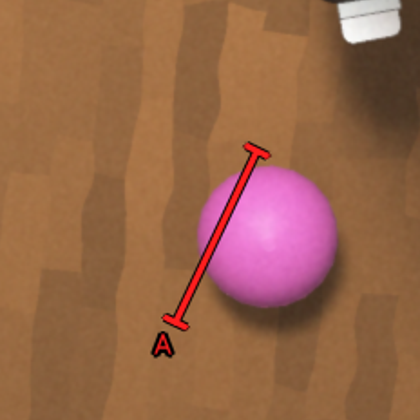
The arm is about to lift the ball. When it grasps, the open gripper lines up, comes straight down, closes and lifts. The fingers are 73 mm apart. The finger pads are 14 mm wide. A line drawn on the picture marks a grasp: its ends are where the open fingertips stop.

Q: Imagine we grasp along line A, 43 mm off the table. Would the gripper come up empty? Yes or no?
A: Yes
